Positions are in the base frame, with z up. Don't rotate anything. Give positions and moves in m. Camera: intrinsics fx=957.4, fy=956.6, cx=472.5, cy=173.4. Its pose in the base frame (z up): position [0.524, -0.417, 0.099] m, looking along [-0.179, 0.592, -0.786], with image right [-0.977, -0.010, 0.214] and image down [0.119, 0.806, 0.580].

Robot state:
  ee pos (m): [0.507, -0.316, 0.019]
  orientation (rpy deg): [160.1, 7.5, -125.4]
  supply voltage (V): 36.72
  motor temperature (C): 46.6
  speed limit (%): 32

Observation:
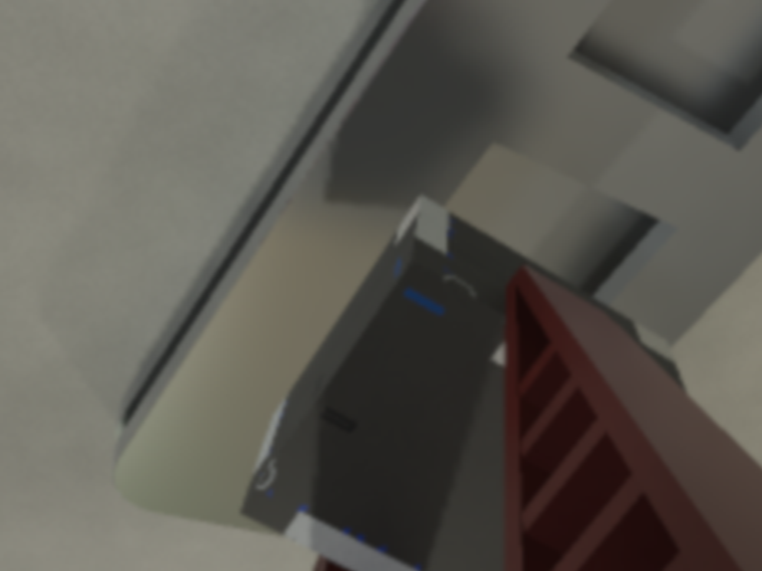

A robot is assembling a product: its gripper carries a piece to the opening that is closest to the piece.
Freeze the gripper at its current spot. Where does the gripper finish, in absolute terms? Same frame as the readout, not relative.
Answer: [0.507, -0.316, 0.019]
